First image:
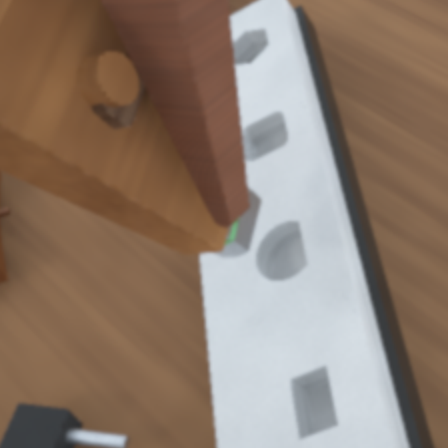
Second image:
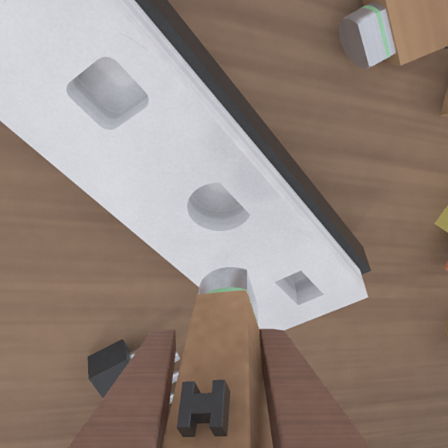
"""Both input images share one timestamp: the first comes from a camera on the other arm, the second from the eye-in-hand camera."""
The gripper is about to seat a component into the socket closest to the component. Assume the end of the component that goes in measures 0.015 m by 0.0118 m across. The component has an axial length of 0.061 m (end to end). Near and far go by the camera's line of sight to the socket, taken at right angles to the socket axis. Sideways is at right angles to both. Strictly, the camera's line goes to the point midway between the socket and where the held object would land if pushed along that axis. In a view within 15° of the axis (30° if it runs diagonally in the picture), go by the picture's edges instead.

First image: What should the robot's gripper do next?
Swing the component's tail end 2.9 deg up in the image, pivoting on its tip. Turn it 23.4 deg counterclockwise, as seen from its tail end. Move the component 0.30 cm up in the image and 0.50 cm away from the camera. Then slide it straight in.
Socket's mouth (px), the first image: (285, 250)
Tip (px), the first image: (239, 227)
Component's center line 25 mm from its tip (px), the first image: (157, 162)
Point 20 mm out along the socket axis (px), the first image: (239, 207)
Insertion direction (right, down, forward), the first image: [0.41, 0.46, 0.79]
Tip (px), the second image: (233, 287)
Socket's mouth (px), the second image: (219, 207)
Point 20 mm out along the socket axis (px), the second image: (218, 270)
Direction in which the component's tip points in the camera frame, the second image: [0.07, -0.63, 0.77]
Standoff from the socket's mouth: 2.07 cm
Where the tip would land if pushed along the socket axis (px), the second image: (232, 221)
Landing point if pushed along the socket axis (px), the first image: (288, 270)
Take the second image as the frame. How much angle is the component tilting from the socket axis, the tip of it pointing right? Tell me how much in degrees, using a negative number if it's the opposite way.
3.0
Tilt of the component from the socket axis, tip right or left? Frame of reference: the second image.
Right
